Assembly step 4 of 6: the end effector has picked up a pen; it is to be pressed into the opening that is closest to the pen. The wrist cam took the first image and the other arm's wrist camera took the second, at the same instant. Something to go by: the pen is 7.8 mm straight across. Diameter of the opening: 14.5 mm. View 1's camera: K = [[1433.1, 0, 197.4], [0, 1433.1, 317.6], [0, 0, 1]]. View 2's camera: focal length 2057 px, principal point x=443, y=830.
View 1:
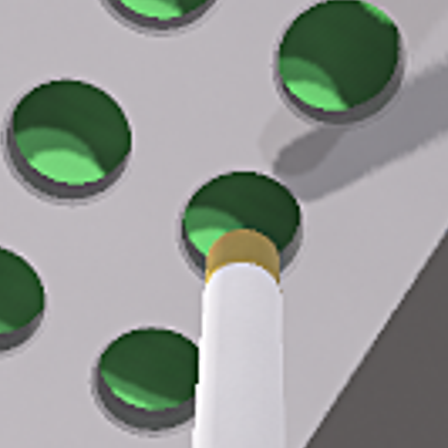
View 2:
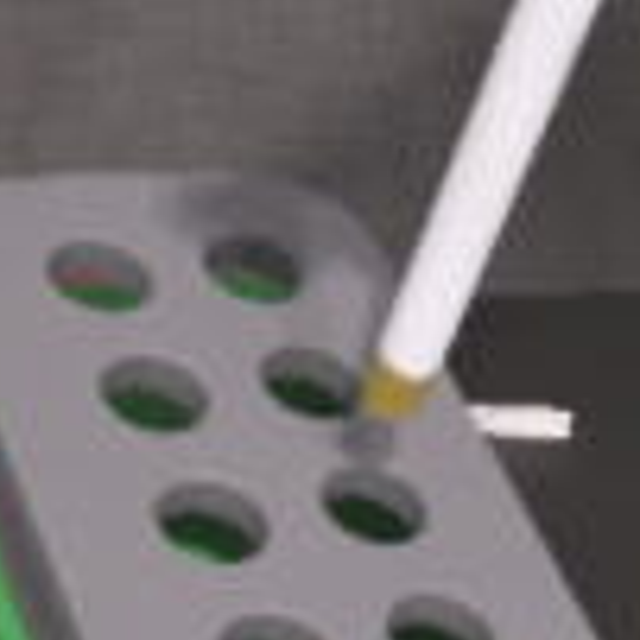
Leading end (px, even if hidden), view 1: x=243, y=258
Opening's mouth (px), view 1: x=242, y=231
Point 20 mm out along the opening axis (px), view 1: x=245, y=300
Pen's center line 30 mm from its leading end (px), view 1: x=240, y=402
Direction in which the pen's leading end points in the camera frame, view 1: [0.04, -0.47, 0.88]
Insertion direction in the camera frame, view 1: [0.01, -0.42, 0.91]
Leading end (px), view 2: x=388, y=404
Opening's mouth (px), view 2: x=374, y=501
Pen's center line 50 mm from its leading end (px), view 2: x=524, y=81
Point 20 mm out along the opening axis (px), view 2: x=417, y=389
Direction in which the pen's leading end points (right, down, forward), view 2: [-0.31, 0.53, 0.79]
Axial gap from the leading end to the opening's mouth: 15.3 mm
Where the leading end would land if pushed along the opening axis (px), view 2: x=357, y=489
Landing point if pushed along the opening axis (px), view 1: x=241, y=208

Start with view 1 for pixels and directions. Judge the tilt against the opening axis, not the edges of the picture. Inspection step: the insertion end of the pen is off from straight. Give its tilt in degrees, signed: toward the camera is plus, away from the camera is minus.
3°

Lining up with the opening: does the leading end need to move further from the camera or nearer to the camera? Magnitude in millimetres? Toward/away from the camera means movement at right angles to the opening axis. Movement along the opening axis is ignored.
Further, 2.8 mm

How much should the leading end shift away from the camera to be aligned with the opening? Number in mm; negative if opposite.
2.8
